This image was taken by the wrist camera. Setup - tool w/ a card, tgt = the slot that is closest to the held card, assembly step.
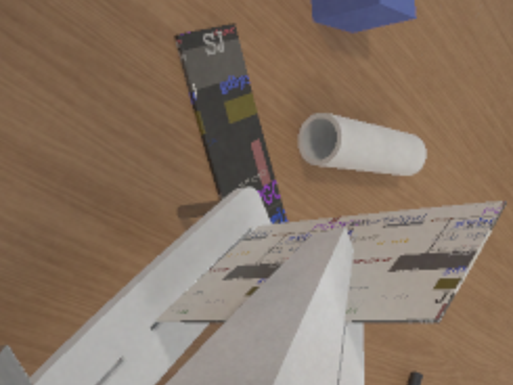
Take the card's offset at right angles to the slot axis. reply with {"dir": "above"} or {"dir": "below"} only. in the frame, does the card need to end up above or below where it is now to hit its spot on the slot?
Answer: {"dir": "below"}

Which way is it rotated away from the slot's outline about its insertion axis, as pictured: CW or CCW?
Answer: CW
